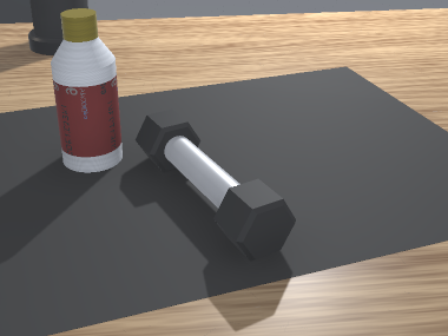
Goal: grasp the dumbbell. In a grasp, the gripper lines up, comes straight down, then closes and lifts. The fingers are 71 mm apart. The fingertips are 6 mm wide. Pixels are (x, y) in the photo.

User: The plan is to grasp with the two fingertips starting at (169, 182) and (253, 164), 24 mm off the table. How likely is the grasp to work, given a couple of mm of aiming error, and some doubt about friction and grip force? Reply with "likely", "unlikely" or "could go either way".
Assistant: could go either way
